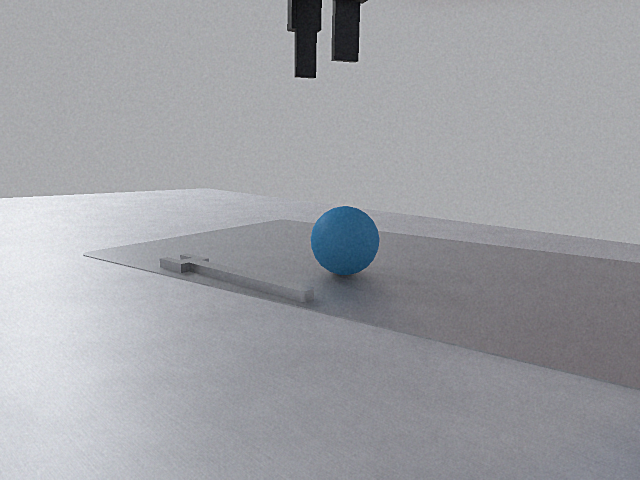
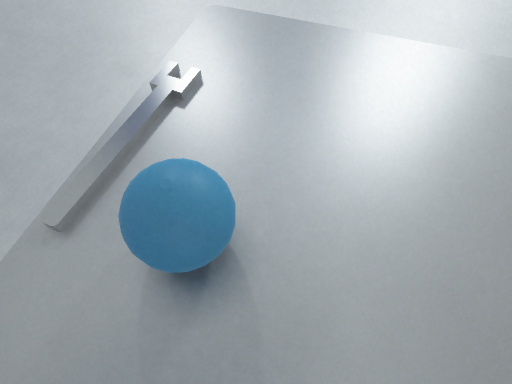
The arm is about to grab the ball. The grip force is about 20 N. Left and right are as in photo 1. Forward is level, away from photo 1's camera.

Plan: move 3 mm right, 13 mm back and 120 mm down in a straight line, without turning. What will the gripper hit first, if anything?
Nothing
